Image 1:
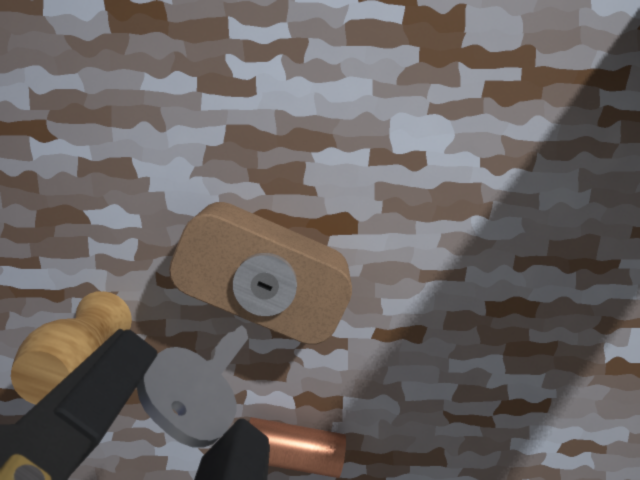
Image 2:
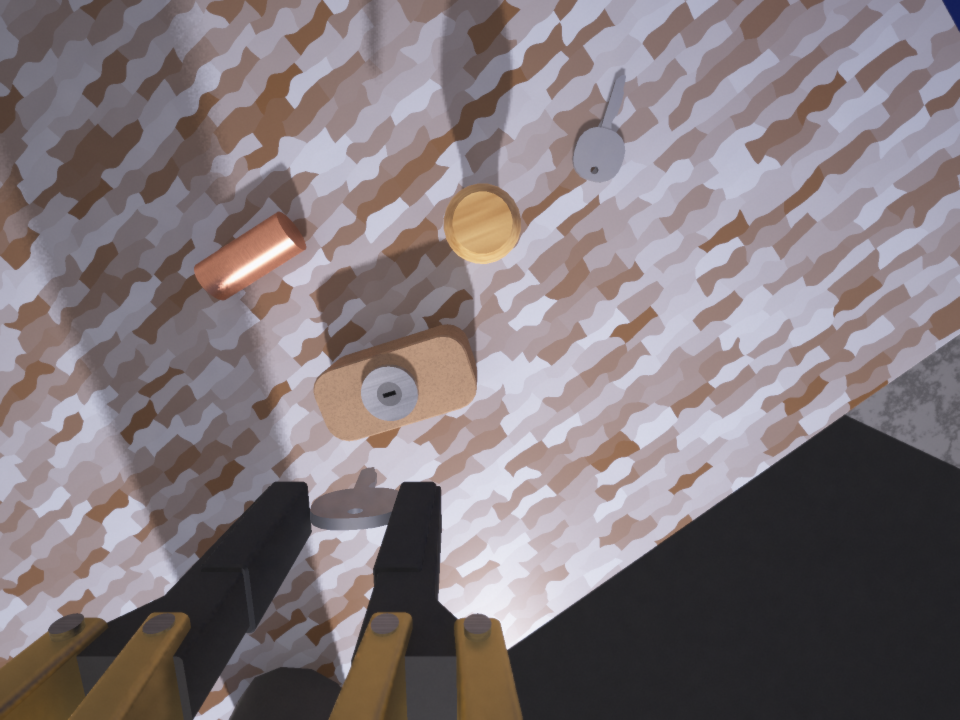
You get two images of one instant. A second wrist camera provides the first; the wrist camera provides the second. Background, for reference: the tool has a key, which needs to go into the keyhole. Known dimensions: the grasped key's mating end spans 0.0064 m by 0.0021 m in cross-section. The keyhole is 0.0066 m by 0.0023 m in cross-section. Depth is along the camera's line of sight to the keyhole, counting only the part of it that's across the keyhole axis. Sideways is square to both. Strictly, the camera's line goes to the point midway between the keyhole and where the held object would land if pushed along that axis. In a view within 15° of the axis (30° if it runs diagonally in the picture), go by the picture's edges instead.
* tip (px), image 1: (241, 329)
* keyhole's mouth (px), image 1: (264, 286)
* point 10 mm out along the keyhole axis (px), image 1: (262, 293)
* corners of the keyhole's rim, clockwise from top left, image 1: (258, 280), (272, 286), (270, 291), (256, 285)
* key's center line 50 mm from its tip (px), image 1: (166, 423)
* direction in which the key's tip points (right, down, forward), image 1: [0.21, -0.28, 0.94]
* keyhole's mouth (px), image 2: (389, 394)
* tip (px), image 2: (371, 470)
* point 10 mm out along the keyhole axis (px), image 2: (385, 400)
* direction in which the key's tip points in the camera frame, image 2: [-0.12, -0.05, 0.99]
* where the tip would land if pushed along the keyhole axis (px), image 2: (401, 406)
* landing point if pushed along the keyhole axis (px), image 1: (264, 266)
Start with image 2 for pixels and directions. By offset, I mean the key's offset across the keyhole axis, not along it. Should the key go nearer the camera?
Yes
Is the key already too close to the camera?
No
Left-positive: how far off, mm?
-8.3 mm
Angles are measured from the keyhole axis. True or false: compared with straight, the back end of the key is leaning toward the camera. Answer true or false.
true
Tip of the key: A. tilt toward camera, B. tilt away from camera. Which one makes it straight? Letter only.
A
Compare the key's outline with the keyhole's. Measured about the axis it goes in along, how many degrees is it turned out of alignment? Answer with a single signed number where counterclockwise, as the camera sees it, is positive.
-17.6 degrees
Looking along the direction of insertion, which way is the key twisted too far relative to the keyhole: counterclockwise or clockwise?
clockwise
